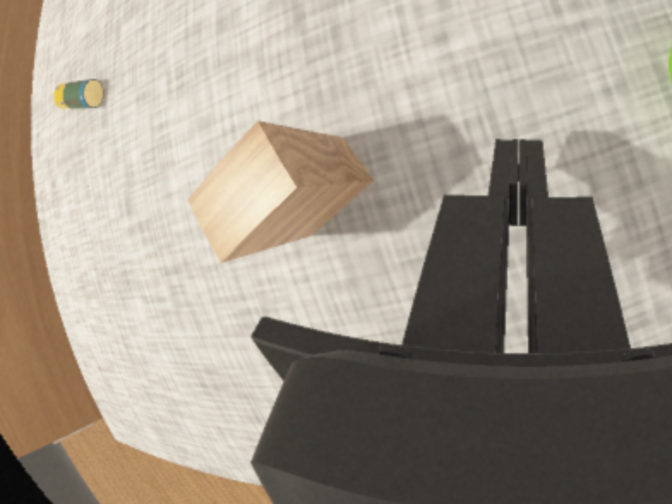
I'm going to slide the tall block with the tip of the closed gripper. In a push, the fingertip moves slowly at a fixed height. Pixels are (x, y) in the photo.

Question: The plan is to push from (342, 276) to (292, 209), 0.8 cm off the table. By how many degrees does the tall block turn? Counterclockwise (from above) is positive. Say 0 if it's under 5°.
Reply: -39

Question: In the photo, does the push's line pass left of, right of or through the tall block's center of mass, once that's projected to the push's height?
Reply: Left of it

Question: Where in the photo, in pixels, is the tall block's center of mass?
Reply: (288, 191)

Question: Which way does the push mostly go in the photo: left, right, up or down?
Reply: up
